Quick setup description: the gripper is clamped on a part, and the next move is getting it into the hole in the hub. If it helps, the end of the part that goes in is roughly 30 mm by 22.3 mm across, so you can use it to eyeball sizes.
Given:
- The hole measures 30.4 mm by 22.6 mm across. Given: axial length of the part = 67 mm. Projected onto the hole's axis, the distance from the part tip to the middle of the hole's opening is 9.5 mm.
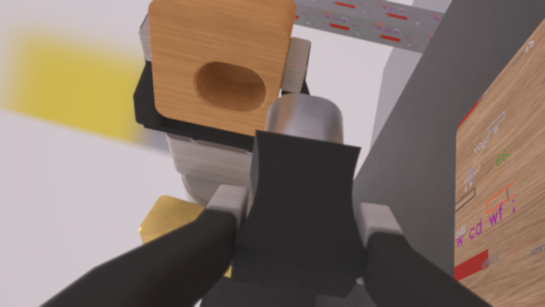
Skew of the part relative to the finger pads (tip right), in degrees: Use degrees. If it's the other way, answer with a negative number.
-1
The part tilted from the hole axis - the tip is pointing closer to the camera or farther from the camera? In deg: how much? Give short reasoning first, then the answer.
If it were straight, the part would be seen about 36° from end-on
It's seen about 41° from end-on
Its rear end leans 41 - 36 = 5° farther from the camera, so its tip points closer to the camera
=> closer, 5 degrees
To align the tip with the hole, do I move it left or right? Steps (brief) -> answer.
Tip at (305, 115), hole at (230, 89)
Gap along the axis ≈ 9.5 mm
Pushed straight in, it lands at (306, 102)
Its miss has a component of 77.1 px right
Scale that way ≈ 2.38 px/mm
Offset = 77.1 / 2.38 = 32.4 mm
=> left
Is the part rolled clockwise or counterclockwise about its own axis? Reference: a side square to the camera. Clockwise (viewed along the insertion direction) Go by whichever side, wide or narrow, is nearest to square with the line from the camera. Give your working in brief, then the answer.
Across its tip, its midline runs from (270, 109) to (339, 121)
Square to the camera, that would run from (270, 113) to (340, 117)
So it's rolled about 8° clockwise
=> clockwise
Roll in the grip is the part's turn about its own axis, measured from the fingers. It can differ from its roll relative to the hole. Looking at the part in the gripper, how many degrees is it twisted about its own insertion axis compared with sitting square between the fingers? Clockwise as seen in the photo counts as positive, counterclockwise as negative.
5°
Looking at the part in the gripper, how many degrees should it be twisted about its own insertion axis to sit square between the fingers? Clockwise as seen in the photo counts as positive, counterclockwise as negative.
-5°
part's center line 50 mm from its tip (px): (298, 222)
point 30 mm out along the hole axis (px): (212, 133)
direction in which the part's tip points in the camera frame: [0.10, -0.74, 0.66]
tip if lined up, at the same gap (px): (225, 101)
